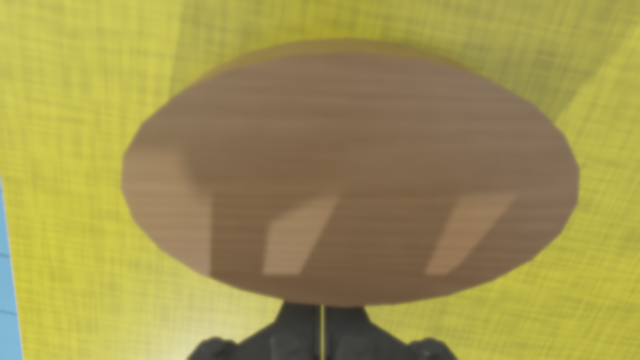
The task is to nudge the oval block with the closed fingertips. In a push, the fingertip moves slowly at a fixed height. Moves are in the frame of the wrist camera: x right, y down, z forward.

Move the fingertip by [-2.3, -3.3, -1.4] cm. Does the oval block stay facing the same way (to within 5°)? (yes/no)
no

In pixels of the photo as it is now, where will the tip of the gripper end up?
[215, 190]

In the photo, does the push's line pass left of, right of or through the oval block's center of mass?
Left of it
